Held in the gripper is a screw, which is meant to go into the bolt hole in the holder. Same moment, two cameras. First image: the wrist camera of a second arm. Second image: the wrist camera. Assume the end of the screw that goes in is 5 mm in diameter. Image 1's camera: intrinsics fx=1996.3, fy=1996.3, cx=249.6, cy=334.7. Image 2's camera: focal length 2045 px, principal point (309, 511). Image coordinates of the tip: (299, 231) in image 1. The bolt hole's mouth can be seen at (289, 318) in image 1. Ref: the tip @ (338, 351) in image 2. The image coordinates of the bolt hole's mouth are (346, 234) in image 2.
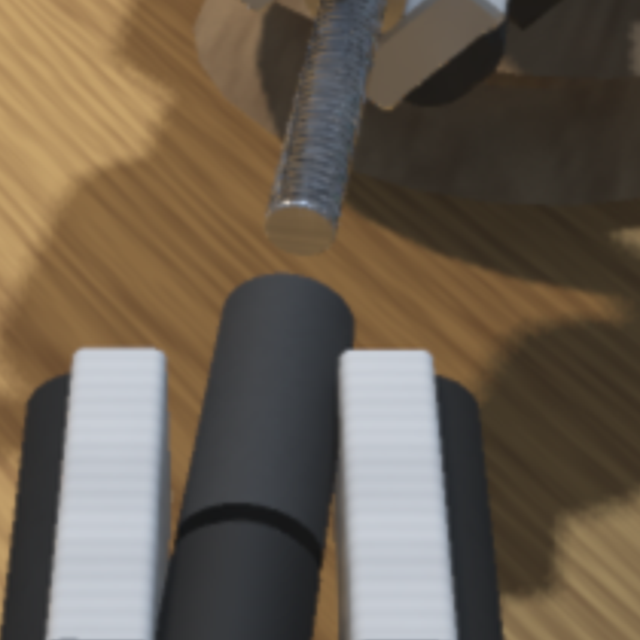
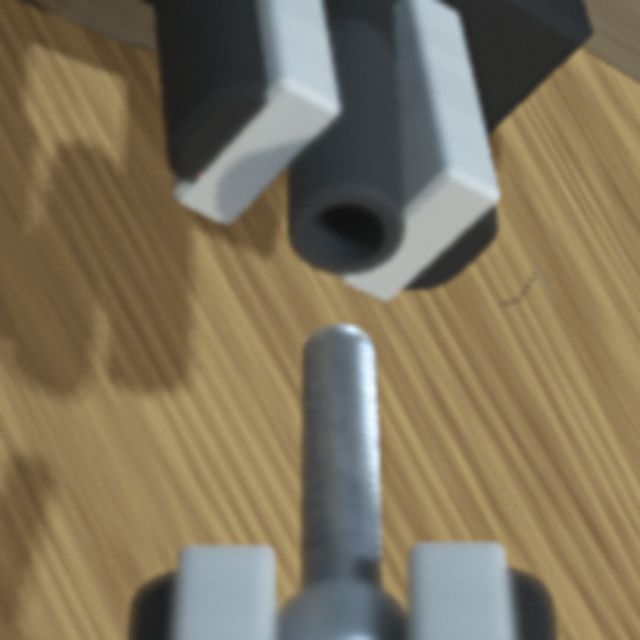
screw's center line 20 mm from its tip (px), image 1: (344, 42)
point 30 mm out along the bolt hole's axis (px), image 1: (338, 35)
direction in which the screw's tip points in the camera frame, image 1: [-0.18, 0.72, -0.67]
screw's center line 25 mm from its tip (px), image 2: (341, 621)
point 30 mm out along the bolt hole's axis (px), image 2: (353, 556)
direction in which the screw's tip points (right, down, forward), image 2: [0.00, -0.69, 0.72]
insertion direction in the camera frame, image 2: [0.00, -0.74, 0.67]
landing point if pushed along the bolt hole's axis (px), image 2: (337, 252)
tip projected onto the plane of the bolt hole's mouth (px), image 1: (280, 338)
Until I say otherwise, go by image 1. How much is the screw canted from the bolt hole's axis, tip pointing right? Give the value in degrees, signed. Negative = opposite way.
-2
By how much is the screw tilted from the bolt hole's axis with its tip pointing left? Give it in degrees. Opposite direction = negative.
+2
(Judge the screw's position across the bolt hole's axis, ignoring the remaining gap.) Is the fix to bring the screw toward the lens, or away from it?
Toward the lens, 1.8 mm.
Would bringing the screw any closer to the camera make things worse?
No
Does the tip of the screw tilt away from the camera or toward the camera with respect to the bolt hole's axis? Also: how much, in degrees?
away, 3°
